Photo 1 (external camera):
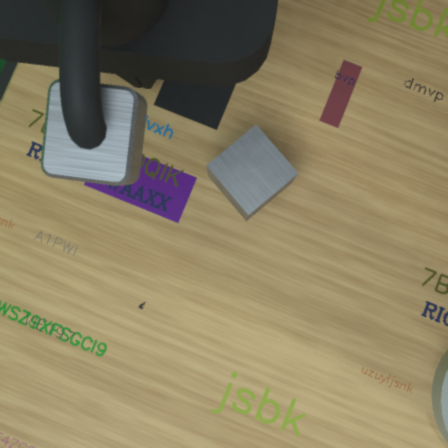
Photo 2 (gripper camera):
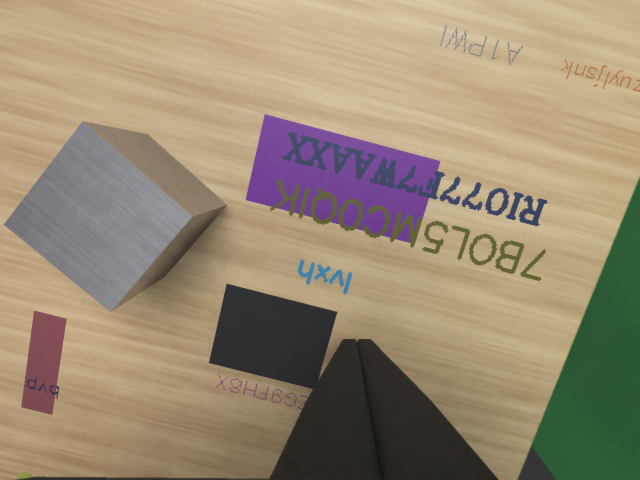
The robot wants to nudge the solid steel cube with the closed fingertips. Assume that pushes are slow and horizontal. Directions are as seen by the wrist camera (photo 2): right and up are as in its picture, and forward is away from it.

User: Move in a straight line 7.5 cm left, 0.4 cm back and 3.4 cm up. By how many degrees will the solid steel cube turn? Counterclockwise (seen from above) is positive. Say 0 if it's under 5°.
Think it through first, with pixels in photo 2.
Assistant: The push goes from (356, 355) to (148, 264).
In photo 2, it goes mostly left.
The center of mass is at (131, 213). Projected to the push's height, it's at (148, 209).
The push's line passes below the center of mass.
Pushing left, below the center of mass, turns it clockwise.
Answer: -38

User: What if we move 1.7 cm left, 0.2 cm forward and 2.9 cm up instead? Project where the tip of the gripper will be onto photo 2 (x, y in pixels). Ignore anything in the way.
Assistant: (310, 277)

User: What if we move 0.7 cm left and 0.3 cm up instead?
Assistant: (337, 347)

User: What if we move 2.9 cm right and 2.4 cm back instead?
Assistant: (459, 379)
